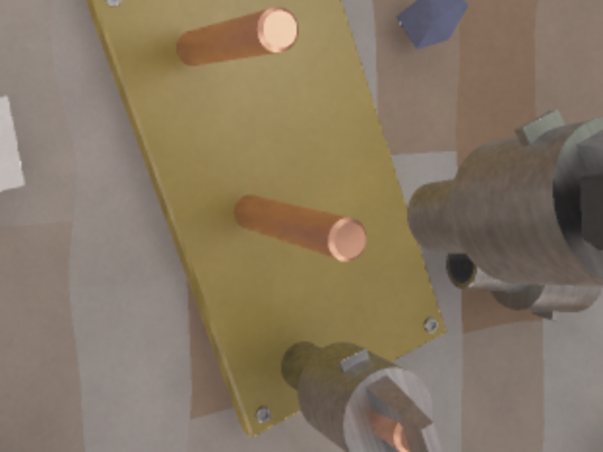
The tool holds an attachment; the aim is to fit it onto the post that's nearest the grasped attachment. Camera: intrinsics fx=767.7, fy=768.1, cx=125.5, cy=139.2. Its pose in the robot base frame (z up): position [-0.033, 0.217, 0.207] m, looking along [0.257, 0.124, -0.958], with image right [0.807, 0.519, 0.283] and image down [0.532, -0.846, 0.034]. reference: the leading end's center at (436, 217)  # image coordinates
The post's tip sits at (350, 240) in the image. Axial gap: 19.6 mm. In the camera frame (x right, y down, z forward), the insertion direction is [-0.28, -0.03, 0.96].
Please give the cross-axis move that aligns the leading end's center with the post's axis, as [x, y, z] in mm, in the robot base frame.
[-1.9, -9.9, 0.0]

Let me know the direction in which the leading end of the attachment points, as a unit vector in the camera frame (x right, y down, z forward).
[-0.27, 0.16, 0.95]

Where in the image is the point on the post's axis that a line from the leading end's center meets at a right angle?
(406, 256)

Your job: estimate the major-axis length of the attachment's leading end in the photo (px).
72 px

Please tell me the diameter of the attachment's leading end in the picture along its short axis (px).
59 px

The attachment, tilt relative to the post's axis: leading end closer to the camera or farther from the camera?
Farther

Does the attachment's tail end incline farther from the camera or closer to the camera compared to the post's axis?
Closer

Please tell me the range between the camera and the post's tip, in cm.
17.8 cm

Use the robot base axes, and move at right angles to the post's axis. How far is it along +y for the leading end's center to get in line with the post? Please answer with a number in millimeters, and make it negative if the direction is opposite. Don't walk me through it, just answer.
-10

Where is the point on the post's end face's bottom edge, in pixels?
(346, 257)

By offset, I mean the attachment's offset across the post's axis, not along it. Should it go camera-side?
Yes.

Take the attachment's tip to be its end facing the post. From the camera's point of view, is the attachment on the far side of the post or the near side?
The far side

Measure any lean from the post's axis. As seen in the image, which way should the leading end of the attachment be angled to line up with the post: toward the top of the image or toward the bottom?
top

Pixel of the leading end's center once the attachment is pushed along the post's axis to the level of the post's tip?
(377, 206)
